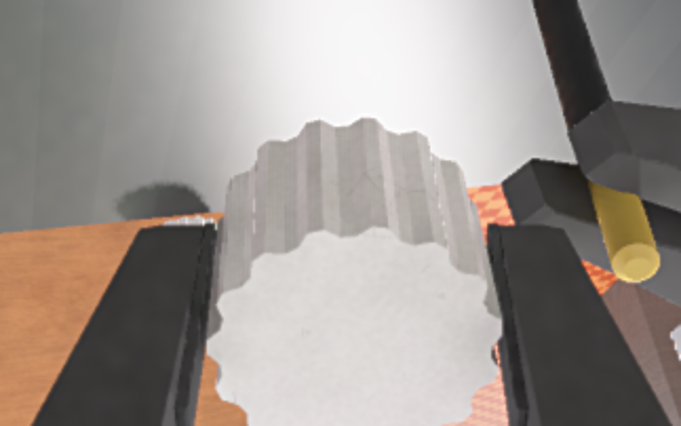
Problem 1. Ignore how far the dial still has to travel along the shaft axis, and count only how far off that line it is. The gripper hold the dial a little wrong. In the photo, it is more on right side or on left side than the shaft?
Left side
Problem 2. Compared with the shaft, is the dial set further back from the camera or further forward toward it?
Further forward
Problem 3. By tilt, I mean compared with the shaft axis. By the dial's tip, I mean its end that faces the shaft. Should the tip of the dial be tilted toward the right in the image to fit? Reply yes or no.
yes
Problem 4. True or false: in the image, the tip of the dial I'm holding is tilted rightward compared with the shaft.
False
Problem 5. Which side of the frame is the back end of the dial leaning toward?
Right
